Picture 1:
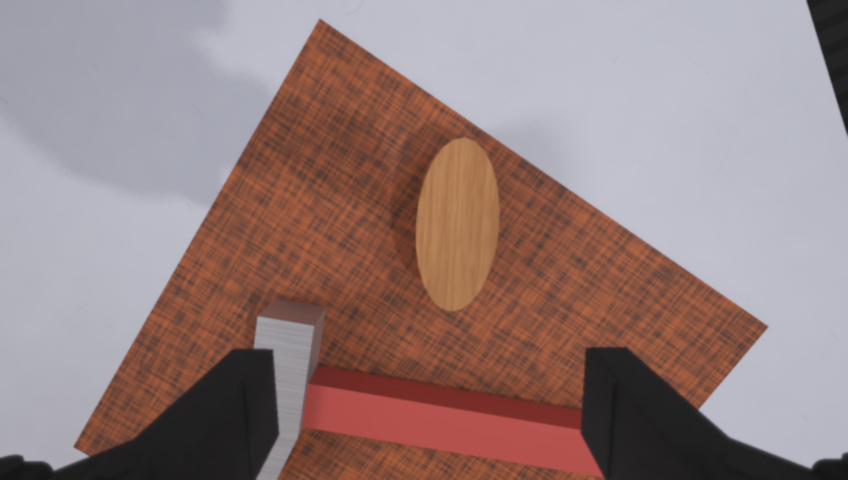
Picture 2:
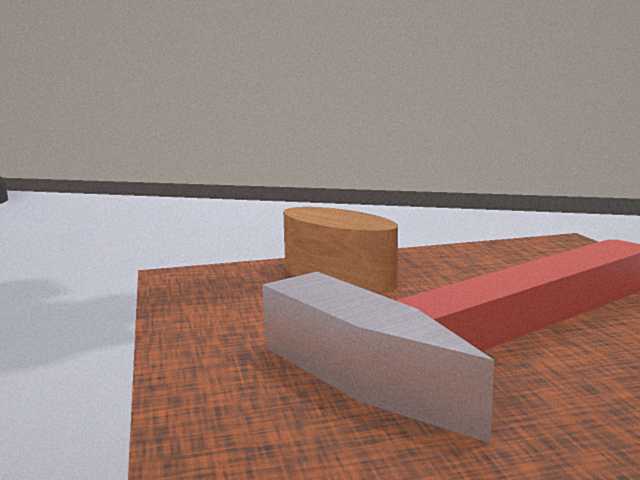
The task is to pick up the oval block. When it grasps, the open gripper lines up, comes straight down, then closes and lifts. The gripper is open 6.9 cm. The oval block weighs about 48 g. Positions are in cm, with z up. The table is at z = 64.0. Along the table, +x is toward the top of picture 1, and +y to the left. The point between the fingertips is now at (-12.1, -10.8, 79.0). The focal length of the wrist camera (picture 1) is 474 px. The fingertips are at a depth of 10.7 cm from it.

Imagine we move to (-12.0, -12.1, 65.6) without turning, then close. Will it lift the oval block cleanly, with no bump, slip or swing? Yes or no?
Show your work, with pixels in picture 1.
Open fingertips: (385, 257) and (522, 256)
Their height above the table: 1.6 cm
Way in: clear.
The fingers overlap it by 1.7 cm from their tips.
Width at the pads: 3.7 cm
Once gripped, the pads press on it head-on.
Weight: about 48 g
Center of mass: (455, 221), 1.7 cm horizontally from the middle of where it's gripped
The pads can hold that.
Answer: Yes
